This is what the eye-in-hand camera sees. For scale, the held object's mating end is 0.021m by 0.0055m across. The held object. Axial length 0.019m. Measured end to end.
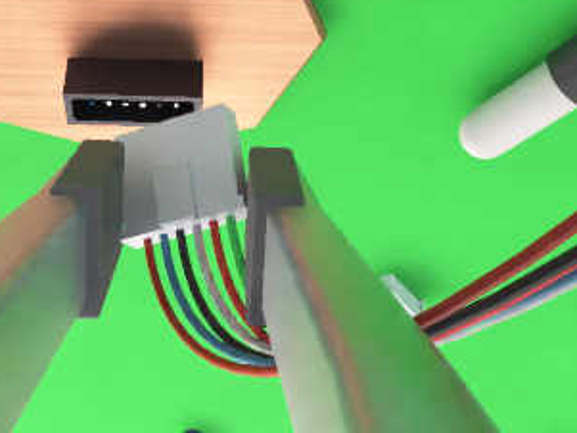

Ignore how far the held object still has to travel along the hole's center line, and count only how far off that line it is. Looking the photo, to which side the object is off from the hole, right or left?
Right
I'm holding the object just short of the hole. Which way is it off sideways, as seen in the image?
Right.
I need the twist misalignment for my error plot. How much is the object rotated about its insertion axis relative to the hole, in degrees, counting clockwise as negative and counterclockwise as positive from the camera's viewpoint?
25°
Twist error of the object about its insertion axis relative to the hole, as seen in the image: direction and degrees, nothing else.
counterclockwise 25°
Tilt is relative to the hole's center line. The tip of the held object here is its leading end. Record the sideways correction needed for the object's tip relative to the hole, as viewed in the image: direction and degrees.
Right, 11°
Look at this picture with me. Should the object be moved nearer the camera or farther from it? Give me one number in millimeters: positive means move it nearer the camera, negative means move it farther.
-4 mm
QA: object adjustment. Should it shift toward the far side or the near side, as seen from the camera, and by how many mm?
Far side, 4 mm
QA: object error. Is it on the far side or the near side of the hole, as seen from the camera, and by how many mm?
Near side, 4 mm
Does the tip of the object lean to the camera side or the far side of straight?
It leans to the camera side, by 13°.
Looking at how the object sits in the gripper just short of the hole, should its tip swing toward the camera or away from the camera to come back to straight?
Its tip should swing 13° away from the camera.
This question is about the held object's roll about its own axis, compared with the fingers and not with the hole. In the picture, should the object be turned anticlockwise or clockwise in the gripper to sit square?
clockwise
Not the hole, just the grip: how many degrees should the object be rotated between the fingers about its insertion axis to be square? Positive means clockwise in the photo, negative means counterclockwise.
24°
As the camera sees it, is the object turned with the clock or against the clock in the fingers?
against
